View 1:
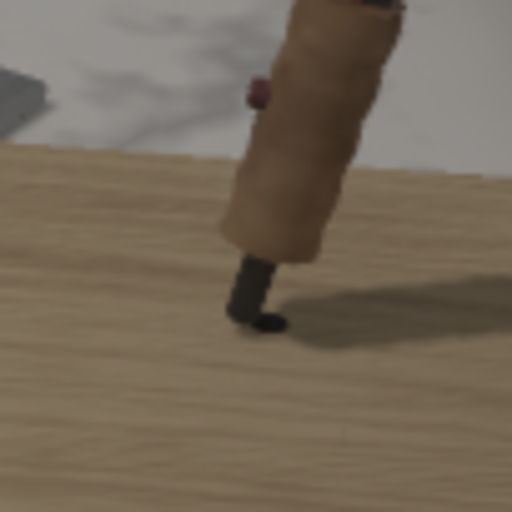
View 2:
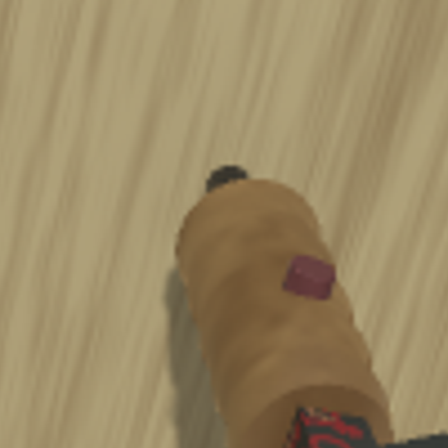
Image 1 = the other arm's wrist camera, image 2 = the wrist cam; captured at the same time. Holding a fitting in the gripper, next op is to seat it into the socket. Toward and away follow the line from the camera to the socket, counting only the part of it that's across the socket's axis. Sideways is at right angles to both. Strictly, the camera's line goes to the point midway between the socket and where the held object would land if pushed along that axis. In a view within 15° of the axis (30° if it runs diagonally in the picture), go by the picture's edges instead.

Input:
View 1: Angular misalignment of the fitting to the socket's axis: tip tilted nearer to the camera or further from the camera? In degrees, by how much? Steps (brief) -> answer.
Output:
If it were straight, the fitting would be seen about 57° from end-on
It's seen about 62° from end-on
Its back end leans 62 - 57 = 5° further from the camera, so its tip points nearer to the camera
So: 5° nearer
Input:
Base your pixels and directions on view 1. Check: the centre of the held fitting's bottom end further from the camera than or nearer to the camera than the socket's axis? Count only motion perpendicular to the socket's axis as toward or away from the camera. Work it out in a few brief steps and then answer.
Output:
View 1: tip at (241, 316), socket at (268, 322)
View 2: tip at (228, 186), socket at (239, 225)
Let g be the gap along the axis, d the offset away from view 1's camera, and s the offset to the right in view 1
s ≈ -3.1 mm
In view 1 it looks 0.3 mm out along the axis: 0.84 g + 0.55 d = 0.3
In view 2 it looks 0.6 mm across the axis (right is positive): 0.67 d - 0.74 s = 0.6
Solving: g = 2.0 mm, d = -2.5 mm
So: Nearer
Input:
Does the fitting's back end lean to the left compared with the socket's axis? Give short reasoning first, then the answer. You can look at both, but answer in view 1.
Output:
Tip at (241, 316)
30 mm back along its center line: (325, 77)
If it were straight, that would be at (273, 76)
The difference has a component of 52.0 px to the right
At about 9.84 px/mm, that's 52.0 / 9.84 = 5.3 mm
Its back end leans asin(5.3 / 30) = 10° that way, so its tip points to the left
So: No
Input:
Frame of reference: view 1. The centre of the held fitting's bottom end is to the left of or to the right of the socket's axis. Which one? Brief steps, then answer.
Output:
Tip at (241, 316), socket at (268, 322)
Gap along the axis ≈ 2.1 mm
Pushed straight in, it lands at (239, 331)
Its miss has a component of 28.2 px to the left
Scale that way ≈ 8.97 px/mm
Offset = 28.2 / 8.97 = 3.1 mm
So: Left
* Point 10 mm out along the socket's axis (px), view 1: (279, 248)
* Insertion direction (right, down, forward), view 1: [-0.01, 0.81, 0.58]
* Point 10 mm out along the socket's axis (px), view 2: (258, 261)
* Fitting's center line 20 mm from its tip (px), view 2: (269, 308)
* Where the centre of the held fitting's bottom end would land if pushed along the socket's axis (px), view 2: (224, 180)
